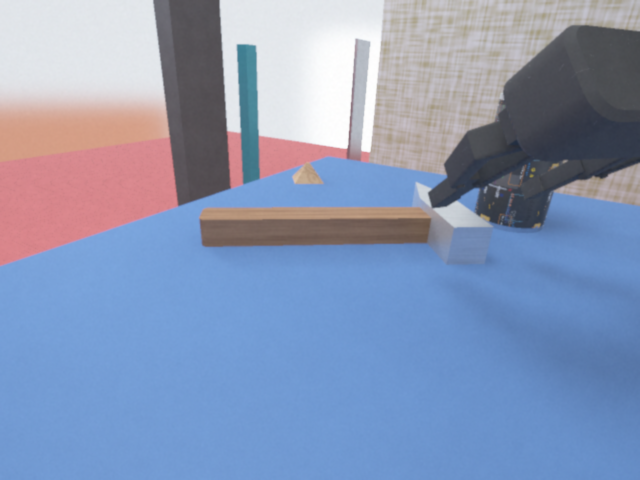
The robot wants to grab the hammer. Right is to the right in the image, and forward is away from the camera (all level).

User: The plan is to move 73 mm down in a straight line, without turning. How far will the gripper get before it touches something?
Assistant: About 56 mm
